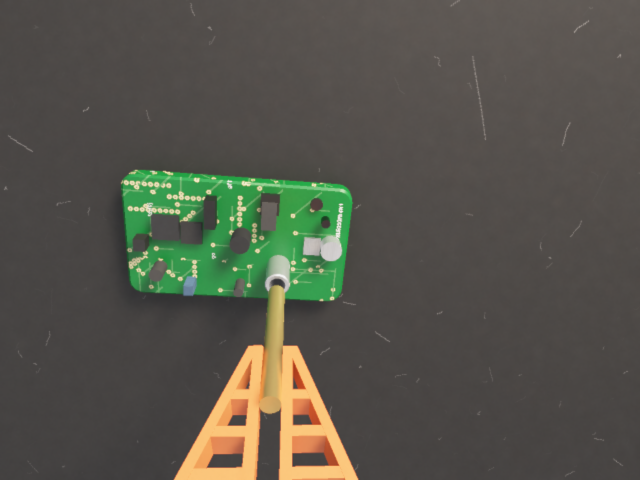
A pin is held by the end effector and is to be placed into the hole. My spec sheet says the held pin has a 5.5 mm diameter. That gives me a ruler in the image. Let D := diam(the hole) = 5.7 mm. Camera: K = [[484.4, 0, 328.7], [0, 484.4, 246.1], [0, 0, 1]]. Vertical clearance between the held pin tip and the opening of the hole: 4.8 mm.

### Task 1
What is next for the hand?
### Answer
It's lined up and straight, so slide it straight in.
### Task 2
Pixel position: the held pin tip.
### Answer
[276, 292]
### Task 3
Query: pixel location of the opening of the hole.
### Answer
[277, 285]
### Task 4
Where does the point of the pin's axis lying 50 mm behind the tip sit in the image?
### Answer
[270, 394]
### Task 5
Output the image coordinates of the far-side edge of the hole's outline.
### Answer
[276, 292]
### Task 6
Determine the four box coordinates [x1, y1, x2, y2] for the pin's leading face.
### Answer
[268, 285, 284, 299]
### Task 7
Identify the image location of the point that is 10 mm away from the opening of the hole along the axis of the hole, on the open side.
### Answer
[276, 300]
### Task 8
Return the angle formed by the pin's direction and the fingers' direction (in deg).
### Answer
13 degrees
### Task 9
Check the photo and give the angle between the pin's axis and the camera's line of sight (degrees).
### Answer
31 degrees
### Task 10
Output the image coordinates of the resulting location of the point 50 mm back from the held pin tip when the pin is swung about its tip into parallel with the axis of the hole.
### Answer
[270, 394]
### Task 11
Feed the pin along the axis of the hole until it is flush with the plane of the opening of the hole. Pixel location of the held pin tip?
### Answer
[277, 285]
